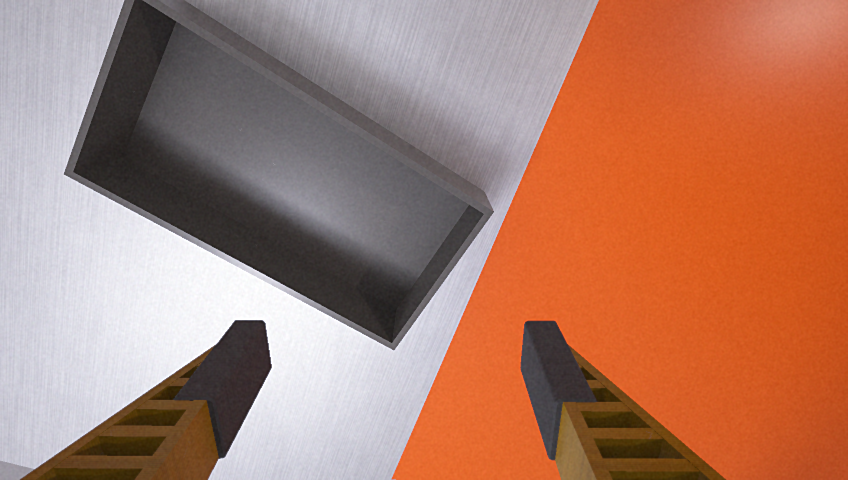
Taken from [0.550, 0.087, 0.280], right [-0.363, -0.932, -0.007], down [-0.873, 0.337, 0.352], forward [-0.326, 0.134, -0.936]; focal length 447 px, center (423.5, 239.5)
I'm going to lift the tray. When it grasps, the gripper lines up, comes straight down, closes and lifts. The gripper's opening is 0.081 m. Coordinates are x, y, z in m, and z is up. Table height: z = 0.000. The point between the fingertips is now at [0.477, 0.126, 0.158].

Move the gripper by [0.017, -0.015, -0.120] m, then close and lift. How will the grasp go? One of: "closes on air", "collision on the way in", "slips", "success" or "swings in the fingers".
success

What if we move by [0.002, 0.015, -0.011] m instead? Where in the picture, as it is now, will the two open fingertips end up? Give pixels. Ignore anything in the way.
[239, 333] and [472, 334]

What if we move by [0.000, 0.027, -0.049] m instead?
[252, 298] and [439, 299]
